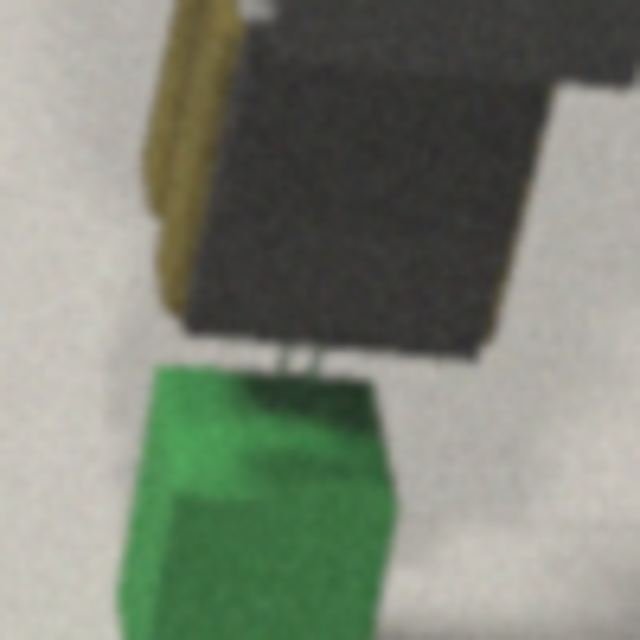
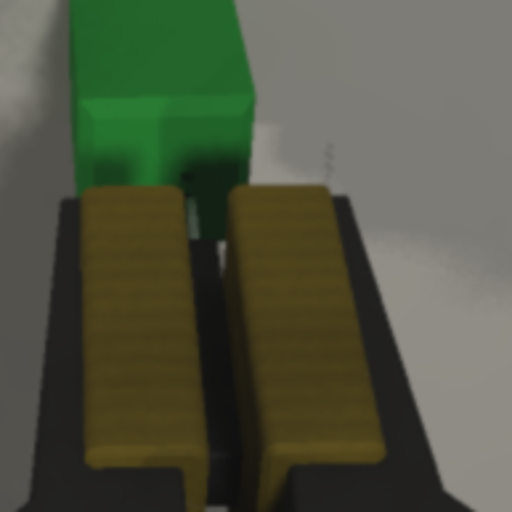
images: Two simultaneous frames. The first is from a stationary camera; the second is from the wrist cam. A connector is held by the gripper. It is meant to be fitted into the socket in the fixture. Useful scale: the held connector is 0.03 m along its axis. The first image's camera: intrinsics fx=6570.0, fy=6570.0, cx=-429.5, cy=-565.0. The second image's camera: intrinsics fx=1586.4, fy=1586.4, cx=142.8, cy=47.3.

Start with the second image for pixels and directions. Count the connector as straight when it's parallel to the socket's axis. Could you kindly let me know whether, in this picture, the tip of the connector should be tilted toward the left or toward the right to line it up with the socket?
The tip should be tilted toward the left.
